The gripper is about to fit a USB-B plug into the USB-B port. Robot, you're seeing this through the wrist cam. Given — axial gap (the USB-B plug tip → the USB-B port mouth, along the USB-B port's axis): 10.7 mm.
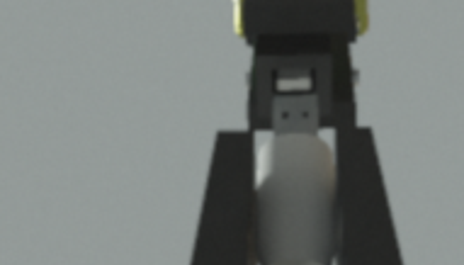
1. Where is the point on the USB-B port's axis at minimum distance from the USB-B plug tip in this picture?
(293, 117)
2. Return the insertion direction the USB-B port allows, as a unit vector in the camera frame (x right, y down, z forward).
[-0.04, -0.39, 0.92]
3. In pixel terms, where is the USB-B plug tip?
(295, 109)
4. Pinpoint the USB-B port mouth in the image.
(293, 86)
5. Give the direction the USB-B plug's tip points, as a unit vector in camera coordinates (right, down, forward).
[-0.03, -0.50, 0.86]
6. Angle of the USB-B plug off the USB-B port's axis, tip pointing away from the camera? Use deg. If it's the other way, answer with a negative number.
-7
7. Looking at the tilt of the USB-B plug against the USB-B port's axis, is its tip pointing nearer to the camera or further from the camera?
nearer
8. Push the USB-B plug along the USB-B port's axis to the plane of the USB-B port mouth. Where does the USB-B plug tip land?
(295, 79)
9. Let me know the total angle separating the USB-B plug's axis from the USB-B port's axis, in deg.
7 degrees
